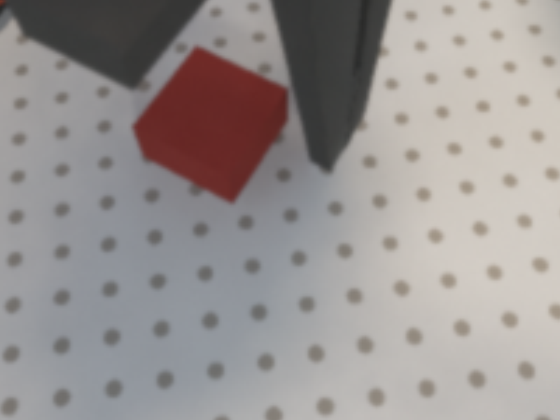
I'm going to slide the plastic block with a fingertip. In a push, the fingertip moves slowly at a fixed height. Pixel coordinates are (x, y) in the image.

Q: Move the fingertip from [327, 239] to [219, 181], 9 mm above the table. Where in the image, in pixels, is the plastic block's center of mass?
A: [214, 123]

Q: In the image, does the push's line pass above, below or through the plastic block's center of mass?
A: Below it

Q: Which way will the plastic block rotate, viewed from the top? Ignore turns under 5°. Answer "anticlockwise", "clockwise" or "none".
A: clockwise
